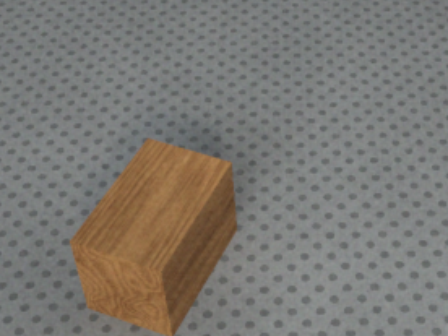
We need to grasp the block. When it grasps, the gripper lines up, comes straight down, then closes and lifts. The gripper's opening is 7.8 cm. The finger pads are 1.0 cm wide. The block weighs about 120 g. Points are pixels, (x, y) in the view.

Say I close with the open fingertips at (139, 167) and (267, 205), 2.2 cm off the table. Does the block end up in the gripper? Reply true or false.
false
